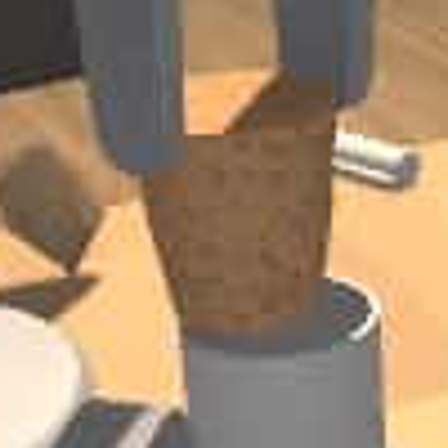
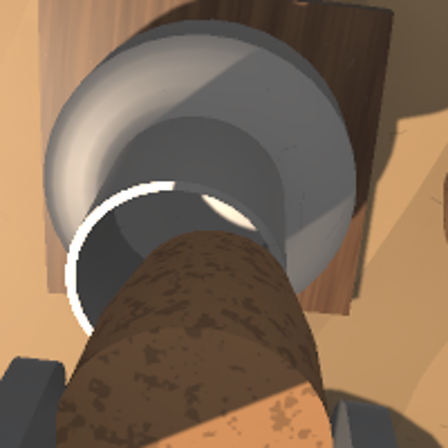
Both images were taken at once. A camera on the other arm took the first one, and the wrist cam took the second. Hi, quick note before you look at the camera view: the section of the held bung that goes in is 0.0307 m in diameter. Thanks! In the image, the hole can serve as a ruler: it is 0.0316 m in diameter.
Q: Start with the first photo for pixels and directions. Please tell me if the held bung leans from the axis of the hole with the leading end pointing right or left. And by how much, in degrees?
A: 0°
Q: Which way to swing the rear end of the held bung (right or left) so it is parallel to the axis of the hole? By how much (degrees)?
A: 0°
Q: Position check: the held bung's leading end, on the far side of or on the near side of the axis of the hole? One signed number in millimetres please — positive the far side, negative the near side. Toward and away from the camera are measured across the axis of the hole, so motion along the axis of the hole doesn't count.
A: -3.3
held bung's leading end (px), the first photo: (247, 302)
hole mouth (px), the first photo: (278, 313)
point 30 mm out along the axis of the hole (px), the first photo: (267, 146)
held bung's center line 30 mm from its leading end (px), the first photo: (234, 132)
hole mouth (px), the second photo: (175, 285)
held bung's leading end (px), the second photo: (211, 304)
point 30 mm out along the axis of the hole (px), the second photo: (150, 394)
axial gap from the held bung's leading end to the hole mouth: 4.0 mm
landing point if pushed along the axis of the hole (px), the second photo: (213, 292)
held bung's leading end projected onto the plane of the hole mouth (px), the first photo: (249, 324)
